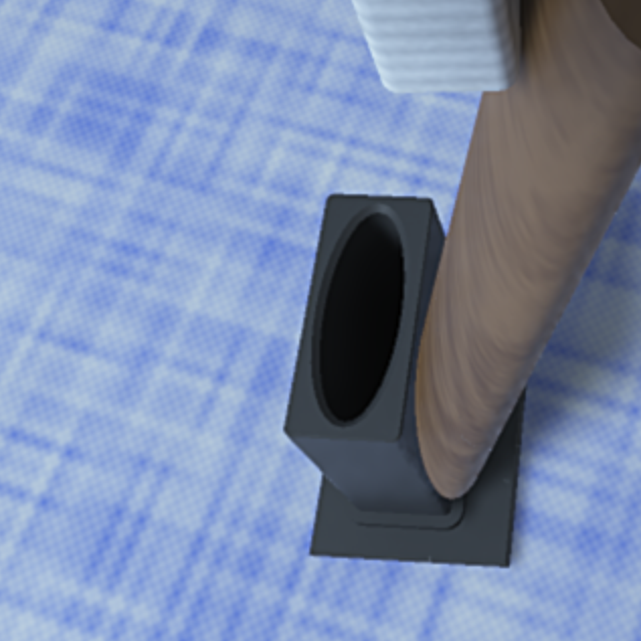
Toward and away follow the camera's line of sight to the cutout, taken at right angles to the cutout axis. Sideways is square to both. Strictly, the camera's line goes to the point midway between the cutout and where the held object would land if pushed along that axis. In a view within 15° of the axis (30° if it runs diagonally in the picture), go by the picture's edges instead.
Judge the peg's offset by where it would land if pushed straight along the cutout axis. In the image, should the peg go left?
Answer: Yes
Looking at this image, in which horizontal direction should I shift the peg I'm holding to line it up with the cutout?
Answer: To the left.
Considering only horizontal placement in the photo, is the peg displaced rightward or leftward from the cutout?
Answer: It's displaced rightward.
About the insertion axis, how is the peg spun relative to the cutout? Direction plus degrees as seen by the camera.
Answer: CCW 4°
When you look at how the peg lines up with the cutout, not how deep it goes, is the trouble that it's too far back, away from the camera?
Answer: No
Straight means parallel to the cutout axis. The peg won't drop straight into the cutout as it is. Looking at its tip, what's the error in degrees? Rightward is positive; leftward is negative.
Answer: -11°
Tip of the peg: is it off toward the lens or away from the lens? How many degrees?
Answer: Away from the lens, 7°
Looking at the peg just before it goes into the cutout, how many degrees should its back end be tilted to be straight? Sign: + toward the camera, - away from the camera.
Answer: -7°
